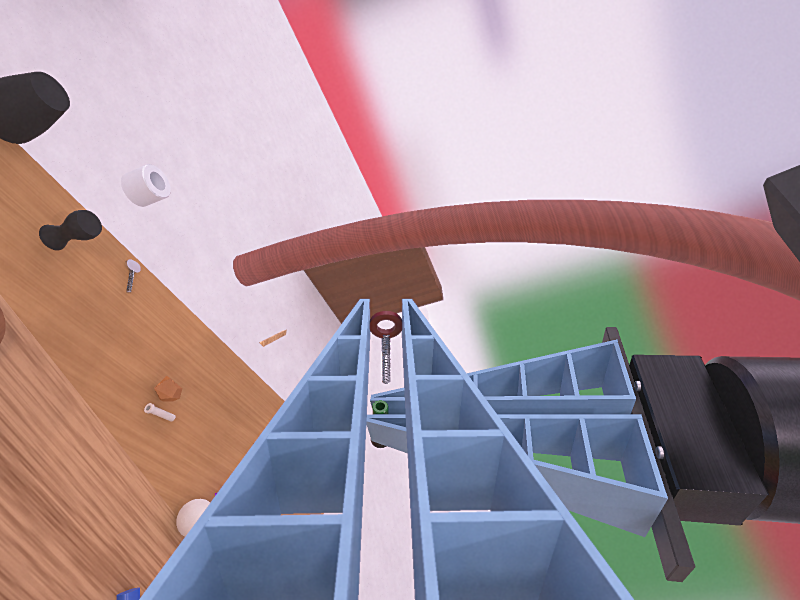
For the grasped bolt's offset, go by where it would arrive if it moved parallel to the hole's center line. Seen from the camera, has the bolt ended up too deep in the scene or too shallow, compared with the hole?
Too shallow

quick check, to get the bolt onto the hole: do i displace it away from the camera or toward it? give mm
away from the camera, 4.6 mm

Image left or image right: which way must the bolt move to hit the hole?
Image left

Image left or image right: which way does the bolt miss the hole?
Image right

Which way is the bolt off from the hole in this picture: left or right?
right
